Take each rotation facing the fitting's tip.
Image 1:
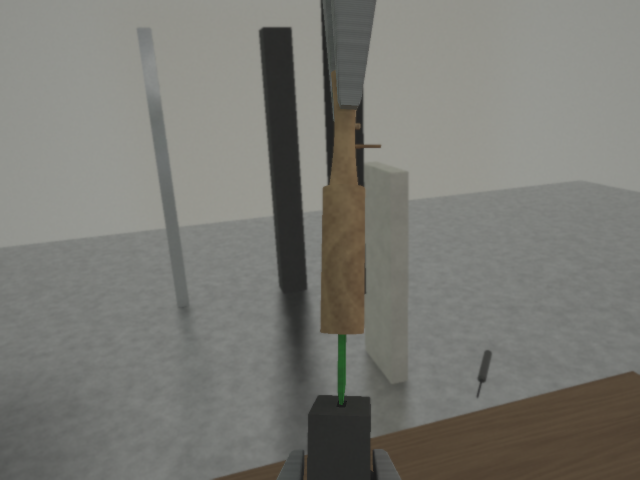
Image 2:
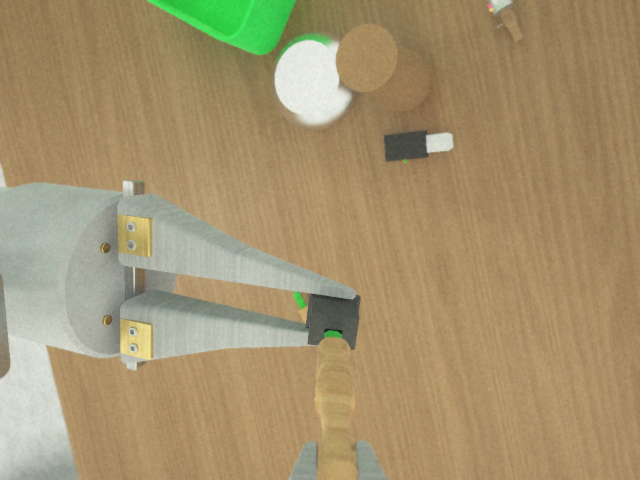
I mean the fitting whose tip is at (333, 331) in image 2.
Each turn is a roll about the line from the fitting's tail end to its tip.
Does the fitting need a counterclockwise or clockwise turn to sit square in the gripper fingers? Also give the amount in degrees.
9 degrees clockwise
